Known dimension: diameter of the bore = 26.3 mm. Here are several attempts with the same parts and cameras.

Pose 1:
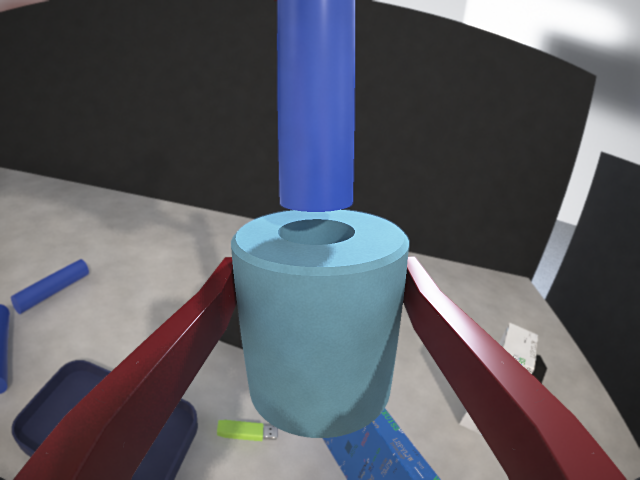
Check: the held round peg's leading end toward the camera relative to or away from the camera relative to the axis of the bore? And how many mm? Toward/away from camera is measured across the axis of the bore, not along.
0.0 mm
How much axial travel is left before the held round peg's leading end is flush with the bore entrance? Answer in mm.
10.2 mm

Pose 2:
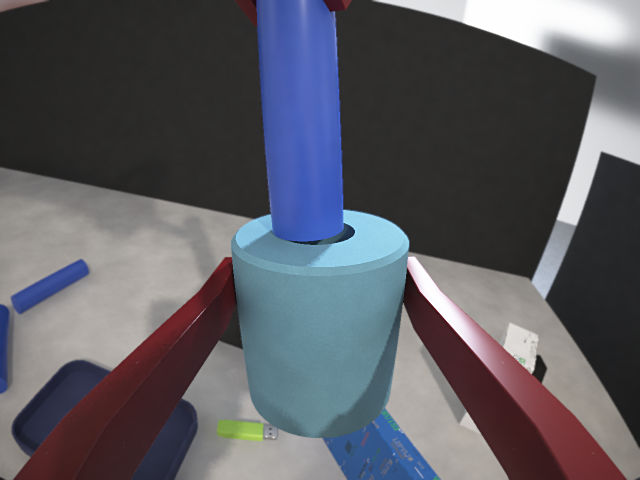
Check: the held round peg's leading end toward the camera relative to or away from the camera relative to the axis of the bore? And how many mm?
0.0 mm
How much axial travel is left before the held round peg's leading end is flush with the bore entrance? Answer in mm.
0.9 mm

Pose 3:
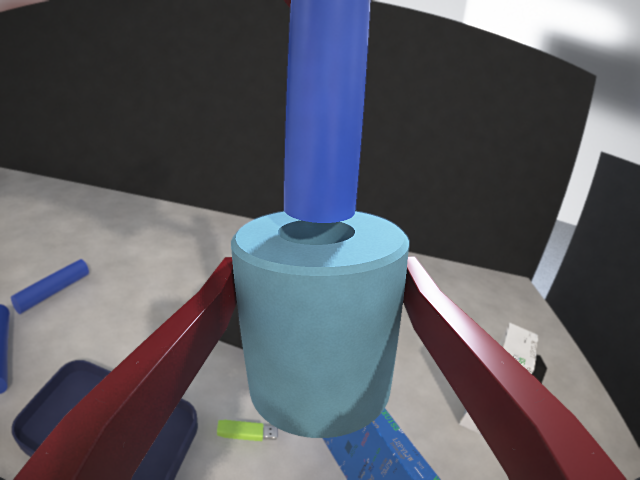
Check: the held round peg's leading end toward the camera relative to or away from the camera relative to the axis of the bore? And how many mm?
away, 1.6 mm
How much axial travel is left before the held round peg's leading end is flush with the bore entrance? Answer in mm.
7.0 mm

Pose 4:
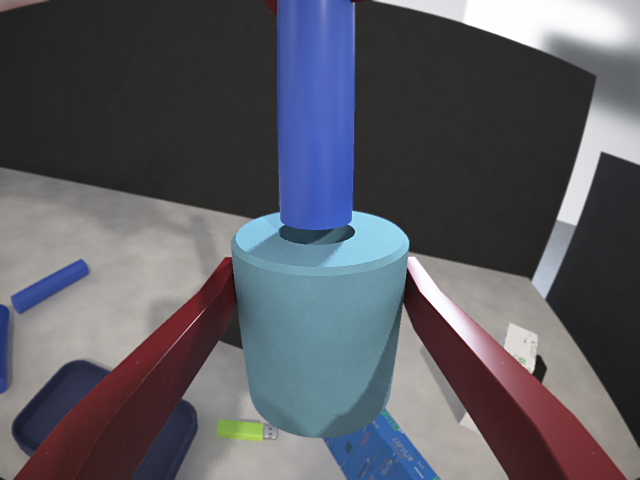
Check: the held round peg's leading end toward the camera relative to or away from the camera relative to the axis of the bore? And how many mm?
toward, 0.1 mm
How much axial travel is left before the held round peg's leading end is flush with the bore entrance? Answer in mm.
4.5 mm

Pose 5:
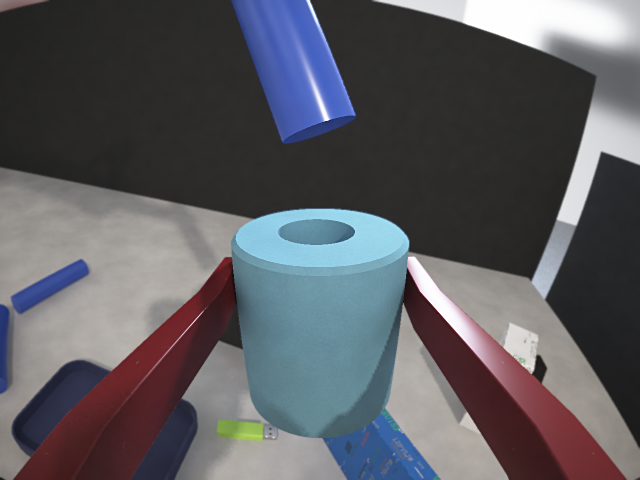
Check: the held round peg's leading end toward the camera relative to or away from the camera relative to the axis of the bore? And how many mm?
toward, 2.4 mm
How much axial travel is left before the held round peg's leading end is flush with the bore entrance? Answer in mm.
34.1 mm

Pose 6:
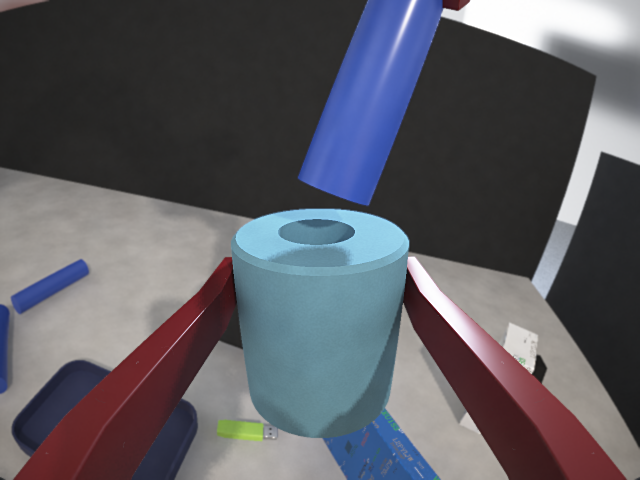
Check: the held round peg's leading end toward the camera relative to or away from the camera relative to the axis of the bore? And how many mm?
toward, 3.7 mm
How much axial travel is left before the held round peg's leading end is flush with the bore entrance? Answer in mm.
14.7 mm

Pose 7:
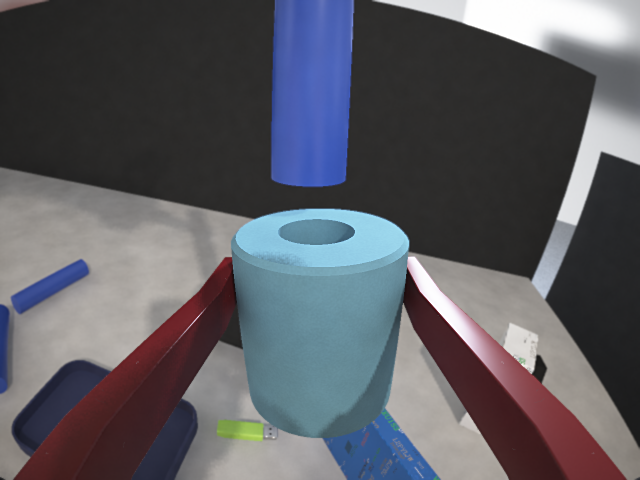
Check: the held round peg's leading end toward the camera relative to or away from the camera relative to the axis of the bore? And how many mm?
away, 0.1 mm
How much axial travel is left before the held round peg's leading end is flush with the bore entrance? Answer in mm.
18.3 mm

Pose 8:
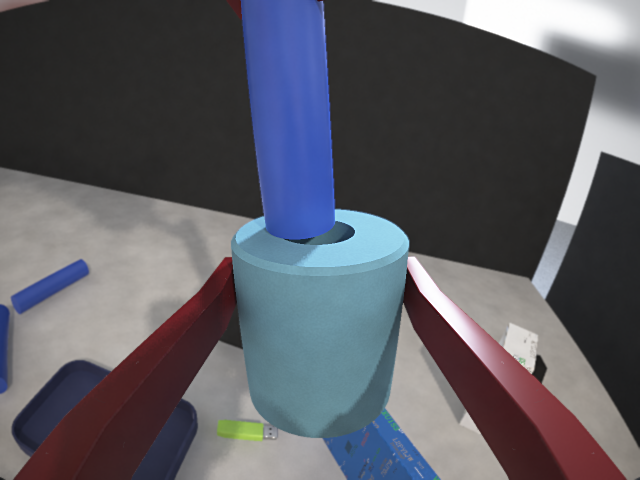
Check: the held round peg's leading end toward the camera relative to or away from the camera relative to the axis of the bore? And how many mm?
away, 3.0 mm
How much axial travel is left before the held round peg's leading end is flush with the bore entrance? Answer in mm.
1.9 mm
